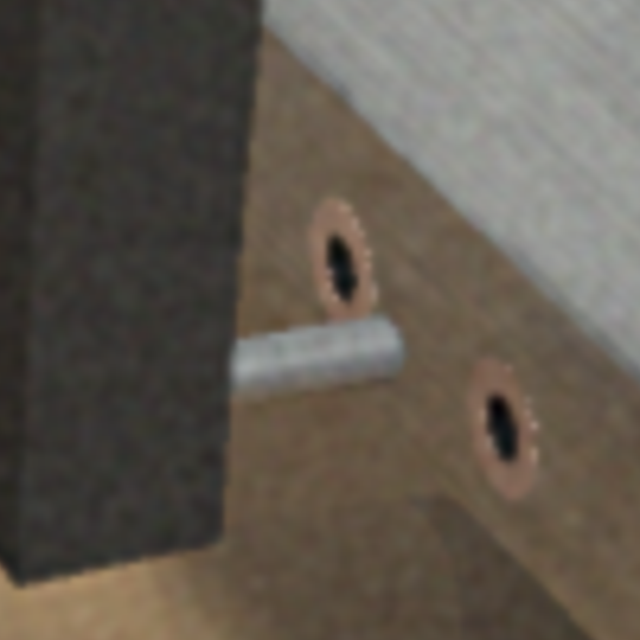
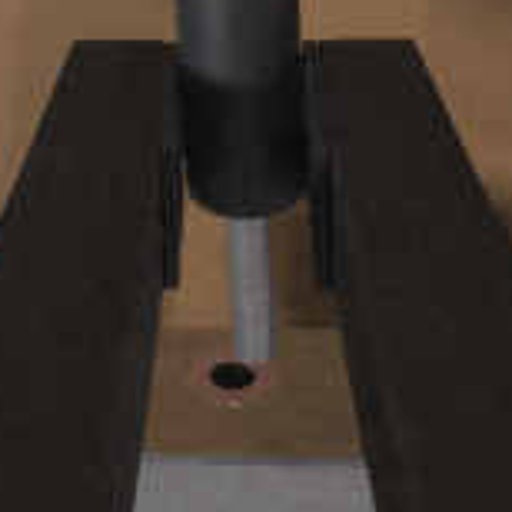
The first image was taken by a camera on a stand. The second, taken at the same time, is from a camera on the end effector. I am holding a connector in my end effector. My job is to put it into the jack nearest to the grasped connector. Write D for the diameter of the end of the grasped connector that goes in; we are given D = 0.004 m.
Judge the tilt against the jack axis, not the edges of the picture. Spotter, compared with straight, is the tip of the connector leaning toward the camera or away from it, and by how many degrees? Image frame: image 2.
Away from the camera, 3.2°

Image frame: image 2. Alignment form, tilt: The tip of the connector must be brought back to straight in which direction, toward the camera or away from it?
The tip must be brought back 3.2° toward the camera.

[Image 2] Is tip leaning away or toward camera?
away

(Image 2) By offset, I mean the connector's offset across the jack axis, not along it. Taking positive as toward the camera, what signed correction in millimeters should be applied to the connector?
-5.7 mm

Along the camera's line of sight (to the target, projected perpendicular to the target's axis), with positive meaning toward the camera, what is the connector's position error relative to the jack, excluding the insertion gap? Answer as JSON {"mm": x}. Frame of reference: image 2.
{"mm": 5.7}

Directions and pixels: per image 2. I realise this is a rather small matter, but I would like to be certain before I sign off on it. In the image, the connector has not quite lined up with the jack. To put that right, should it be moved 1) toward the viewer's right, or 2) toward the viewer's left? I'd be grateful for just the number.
2
